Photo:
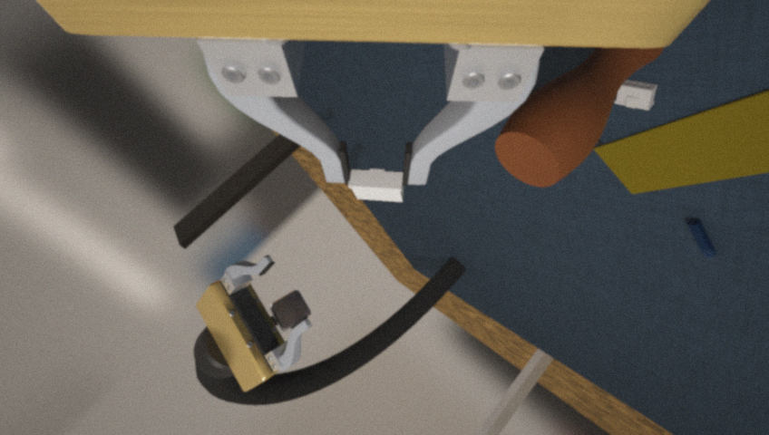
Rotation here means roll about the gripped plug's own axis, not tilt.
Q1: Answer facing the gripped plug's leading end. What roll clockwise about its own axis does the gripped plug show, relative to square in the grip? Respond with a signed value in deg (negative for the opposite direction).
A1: -6

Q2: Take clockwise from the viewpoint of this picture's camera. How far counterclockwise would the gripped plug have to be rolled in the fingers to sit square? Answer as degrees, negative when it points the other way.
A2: 6

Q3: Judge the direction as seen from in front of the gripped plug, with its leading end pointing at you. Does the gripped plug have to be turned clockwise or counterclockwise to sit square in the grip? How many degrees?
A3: 6° clockwise

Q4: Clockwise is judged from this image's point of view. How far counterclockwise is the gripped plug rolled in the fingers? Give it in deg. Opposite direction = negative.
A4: -6
